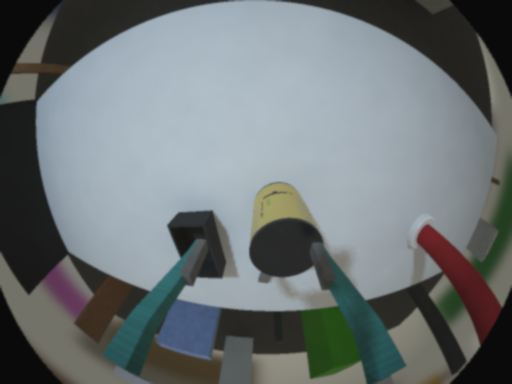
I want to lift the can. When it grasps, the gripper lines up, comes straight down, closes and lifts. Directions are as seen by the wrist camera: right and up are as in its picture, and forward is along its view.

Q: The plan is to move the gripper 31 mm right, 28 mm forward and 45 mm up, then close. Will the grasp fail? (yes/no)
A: yes

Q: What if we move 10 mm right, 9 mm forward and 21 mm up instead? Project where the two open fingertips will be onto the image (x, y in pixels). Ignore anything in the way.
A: (219, 220) and (318, 222)

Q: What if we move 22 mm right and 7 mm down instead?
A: (232, 253) and (331, 253)
